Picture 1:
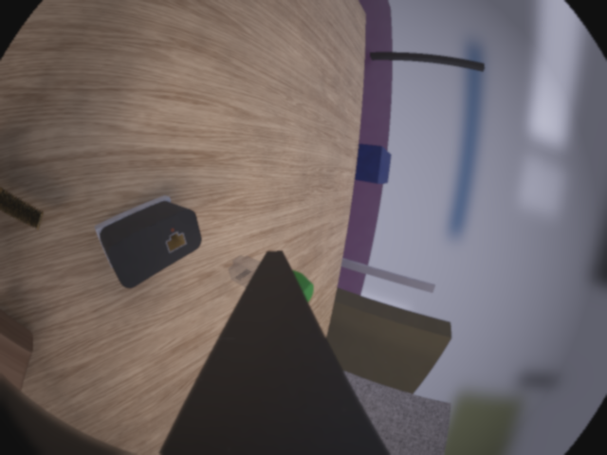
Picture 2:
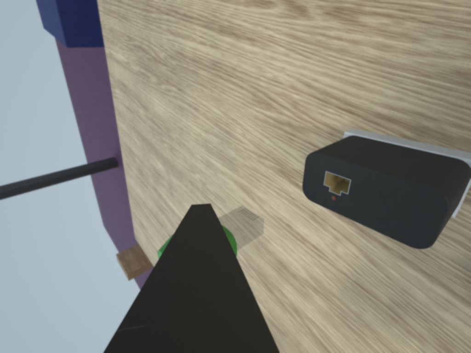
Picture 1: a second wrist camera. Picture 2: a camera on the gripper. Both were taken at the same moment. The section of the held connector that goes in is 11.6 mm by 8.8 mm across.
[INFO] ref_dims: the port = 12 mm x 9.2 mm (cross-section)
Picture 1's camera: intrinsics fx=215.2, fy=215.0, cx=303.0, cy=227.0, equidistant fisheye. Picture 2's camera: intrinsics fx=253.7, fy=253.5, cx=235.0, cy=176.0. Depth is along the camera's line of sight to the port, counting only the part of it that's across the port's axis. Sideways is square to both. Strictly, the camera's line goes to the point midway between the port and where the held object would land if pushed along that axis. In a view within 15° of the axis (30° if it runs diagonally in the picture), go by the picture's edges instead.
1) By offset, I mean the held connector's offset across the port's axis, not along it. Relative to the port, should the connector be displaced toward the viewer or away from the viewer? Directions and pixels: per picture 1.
Toward the viewer
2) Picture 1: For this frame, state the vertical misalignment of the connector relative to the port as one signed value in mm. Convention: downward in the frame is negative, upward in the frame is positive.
+4.8 mm
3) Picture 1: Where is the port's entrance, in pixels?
(176, 242)
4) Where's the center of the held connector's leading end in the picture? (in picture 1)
(238, 267)
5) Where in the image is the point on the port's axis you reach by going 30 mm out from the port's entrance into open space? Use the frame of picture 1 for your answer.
(203, 259)
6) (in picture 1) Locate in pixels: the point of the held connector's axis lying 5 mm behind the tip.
(246, 271)
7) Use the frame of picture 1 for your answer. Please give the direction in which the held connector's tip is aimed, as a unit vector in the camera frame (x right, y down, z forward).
[-0.85, -0.22, 0.47]
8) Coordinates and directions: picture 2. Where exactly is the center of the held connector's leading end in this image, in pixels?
(252, 219)
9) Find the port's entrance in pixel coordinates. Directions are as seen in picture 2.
(336, 182)
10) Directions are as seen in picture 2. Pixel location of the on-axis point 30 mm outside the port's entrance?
(298, 206)
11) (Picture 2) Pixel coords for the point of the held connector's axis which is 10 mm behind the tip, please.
(232, 230)
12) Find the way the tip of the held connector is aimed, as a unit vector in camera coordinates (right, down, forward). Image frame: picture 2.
[0.75, -0.31, 0.58]
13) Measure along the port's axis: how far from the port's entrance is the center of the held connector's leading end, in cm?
4.98 cm
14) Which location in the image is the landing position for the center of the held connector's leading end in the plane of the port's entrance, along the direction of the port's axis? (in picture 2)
(325, 177)
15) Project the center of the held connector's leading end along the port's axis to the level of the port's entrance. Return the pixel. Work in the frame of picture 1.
(184, 238)
